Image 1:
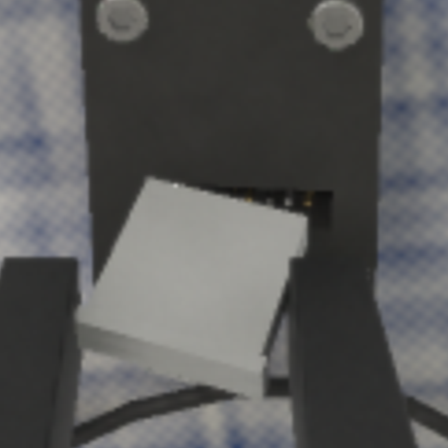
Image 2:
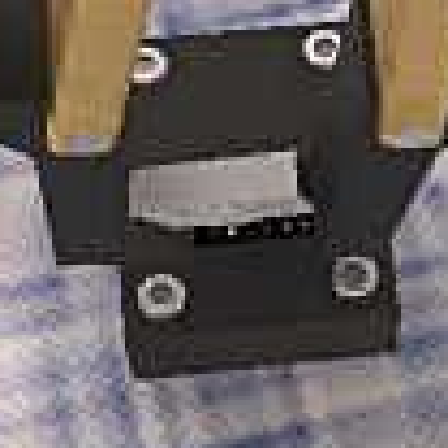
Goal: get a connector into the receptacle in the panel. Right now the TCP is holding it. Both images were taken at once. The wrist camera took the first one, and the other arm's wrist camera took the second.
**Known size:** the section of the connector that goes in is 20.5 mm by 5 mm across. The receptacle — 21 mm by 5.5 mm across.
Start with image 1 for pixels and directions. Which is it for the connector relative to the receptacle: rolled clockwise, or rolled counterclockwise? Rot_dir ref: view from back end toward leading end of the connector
clockwise

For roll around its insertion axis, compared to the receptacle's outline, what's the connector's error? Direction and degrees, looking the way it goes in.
Clockwise 3°

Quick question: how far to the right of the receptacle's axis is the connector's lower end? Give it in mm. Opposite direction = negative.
-2.4

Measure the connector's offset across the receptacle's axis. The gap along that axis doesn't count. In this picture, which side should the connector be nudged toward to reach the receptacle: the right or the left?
It should be nudged toward the right.

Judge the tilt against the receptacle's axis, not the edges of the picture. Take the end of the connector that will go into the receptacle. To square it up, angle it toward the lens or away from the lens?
Away from the lens

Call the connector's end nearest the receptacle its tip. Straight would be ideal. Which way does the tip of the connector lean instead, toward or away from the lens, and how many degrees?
Toward the lens, 23°

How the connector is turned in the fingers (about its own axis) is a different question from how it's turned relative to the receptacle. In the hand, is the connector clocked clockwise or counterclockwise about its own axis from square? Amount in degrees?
counterclockwise, 3 degrees

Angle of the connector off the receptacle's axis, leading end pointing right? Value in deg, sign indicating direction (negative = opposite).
9

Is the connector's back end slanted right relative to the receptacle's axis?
no

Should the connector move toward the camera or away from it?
away
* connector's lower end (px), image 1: [227, 207]
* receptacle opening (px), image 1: [247, 207]
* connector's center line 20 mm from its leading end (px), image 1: [171, 347]
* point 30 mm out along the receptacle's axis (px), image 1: [221, 360]
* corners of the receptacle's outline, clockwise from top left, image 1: [164, 183], [332, 191], [331, 230], [165, 222]
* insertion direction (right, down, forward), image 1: [0.12, -0.29, 0.95]
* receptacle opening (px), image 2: [267, 221]
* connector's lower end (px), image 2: [249, 201]
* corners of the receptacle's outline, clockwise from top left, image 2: [188, 211], [342, 196], [346, 232], [191, 247]
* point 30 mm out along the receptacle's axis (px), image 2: [258, 104]
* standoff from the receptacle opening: 3.2 mm
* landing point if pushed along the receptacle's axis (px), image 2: [250, 212]
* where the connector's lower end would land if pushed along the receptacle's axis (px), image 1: [230, 194]

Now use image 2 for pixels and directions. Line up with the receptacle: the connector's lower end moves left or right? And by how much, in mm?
right, 2.2 mm

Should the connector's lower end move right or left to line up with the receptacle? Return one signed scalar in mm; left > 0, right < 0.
-2.2

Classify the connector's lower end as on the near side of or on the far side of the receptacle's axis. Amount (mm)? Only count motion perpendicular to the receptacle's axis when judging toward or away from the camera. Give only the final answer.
far side, 1.6 mm

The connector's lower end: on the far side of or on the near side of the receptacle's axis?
far side
